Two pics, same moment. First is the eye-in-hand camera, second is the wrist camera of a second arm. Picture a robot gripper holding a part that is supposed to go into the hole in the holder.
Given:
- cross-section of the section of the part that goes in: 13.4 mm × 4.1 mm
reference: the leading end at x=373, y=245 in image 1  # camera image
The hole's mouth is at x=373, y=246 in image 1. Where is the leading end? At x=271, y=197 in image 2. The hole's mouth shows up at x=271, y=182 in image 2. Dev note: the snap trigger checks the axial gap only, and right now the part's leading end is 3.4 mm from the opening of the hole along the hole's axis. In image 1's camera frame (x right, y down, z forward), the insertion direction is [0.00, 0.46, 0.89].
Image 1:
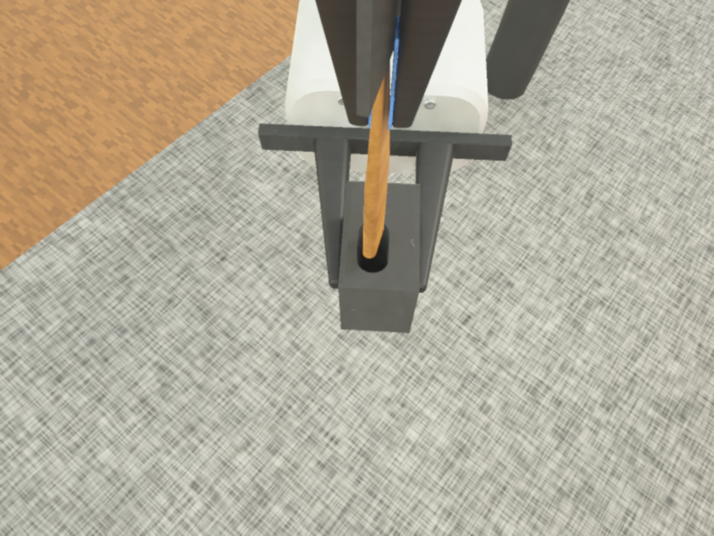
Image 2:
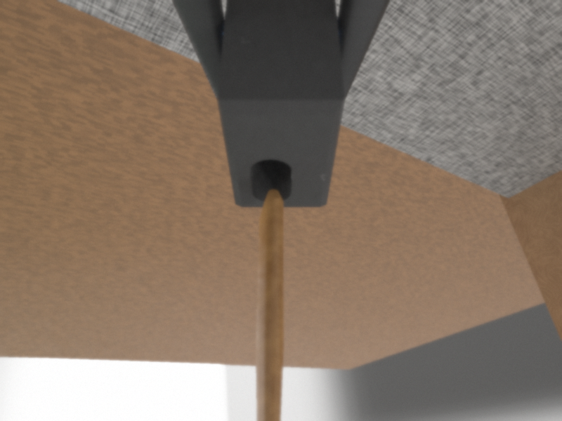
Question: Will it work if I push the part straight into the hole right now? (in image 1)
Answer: Not yet. Roll the part 13° counterclockwise, as seen from its back end. Then slide it straight in.

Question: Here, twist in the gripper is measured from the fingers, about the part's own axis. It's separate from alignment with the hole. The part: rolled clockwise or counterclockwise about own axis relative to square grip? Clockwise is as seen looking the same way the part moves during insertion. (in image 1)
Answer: clockwise
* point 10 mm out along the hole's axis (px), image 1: x=374, y=230
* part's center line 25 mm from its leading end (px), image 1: x=375, y=203
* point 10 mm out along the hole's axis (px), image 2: x=270, y=216
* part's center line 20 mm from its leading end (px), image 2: x=270, y=271
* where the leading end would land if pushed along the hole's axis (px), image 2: x=271, y=186
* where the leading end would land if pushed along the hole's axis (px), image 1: x=372, y=251

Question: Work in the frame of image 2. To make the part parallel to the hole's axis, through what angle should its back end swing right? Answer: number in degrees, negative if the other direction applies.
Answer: 0
